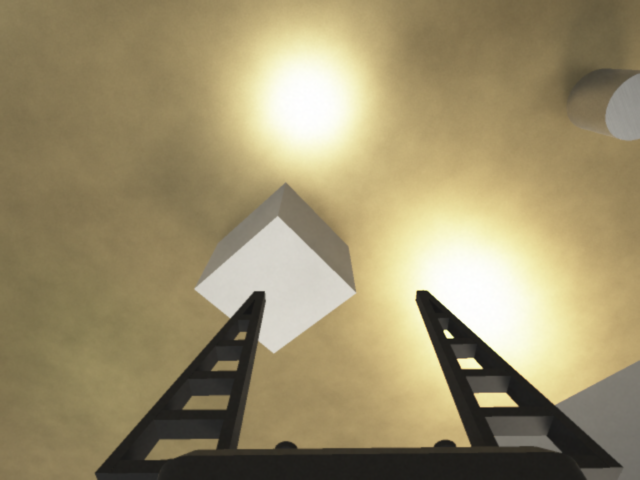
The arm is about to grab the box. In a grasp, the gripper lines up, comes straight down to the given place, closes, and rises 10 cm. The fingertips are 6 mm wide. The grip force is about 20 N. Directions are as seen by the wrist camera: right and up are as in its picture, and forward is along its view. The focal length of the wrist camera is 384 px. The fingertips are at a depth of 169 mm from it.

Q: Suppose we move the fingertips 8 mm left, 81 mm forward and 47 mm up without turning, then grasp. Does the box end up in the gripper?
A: No.

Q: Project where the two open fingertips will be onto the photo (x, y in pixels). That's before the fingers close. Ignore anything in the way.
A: (270, 205) and (372, 205)

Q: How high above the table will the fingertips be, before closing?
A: 25 mm

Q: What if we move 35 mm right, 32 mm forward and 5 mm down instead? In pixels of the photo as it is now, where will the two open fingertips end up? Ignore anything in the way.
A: (342, 296) and (468, 295)

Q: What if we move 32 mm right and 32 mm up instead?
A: (338, 222) and (488, 221)
